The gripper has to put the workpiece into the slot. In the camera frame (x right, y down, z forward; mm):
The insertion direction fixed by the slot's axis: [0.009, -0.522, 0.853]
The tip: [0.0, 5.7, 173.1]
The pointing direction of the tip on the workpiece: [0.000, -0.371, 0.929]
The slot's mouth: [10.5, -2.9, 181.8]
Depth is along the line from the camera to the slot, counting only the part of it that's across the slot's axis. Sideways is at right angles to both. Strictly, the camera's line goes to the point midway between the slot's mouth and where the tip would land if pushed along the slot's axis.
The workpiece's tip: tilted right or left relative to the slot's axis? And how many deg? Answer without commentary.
Left, 1 deg

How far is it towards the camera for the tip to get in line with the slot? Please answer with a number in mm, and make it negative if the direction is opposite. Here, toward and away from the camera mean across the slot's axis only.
2

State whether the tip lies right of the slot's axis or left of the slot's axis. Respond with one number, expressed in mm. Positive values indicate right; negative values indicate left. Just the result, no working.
-11

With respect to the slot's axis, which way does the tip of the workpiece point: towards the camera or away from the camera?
Away
